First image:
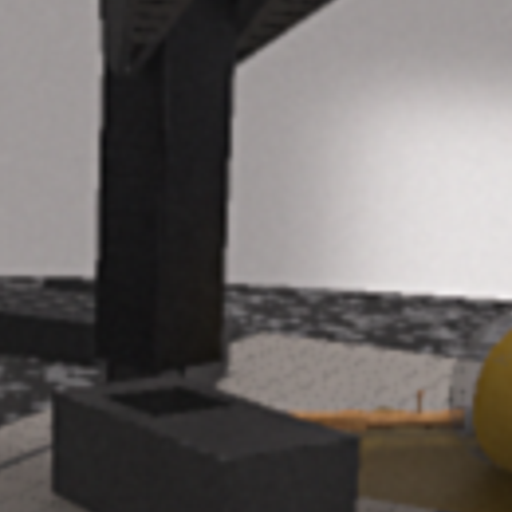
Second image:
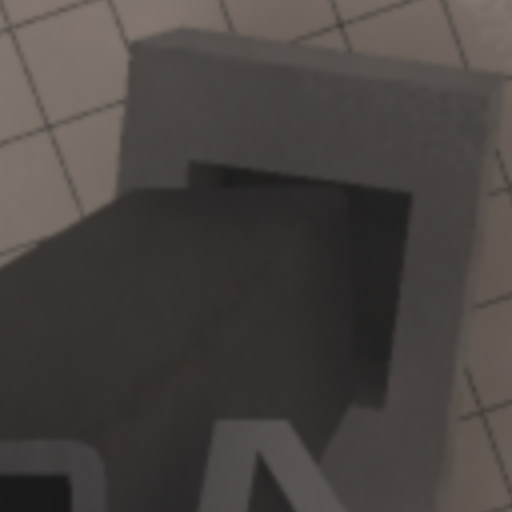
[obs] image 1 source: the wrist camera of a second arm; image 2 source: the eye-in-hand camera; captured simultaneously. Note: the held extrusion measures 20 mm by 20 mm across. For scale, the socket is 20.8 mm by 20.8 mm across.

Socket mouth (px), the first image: [168, 400]
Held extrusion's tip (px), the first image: [158, 358]
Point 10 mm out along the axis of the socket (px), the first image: [169, 354]
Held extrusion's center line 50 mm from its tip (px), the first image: [166, 118]
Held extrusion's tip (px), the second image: [238, 299]
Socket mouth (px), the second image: [287, 286]
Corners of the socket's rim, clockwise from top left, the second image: [188, 159], [413, 192], [384, 410], [163, 379]
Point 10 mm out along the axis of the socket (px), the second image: [269, 306]
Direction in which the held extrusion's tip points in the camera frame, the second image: [0.01, -0.17, 0.99]
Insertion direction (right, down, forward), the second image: [0.01, -0.17, 0.99]
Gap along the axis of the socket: 9.3 mm
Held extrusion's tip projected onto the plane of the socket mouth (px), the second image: [256, 280]
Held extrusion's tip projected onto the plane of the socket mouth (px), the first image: [156, 402]
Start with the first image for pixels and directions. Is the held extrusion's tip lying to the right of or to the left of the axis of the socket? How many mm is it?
Left, 2.4 mm
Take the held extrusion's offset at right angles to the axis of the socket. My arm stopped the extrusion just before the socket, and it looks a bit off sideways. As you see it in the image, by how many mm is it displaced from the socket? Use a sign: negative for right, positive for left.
+2.4 mm
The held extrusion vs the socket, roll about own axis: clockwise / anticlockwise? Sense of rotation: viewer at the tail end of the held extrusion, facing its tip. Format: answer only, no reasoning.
Anticlockwise
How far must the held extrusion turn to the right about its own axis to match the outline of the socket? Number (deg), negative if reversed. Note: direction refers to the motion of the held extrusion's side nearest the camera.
-9
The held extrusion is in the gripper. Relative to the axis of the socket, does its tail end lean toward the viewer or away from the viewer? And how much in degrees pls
0°
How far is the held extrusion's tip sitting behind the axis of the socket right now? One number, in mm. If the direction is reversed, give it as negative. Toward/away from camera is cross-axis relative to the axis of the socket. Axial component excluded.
-1.6
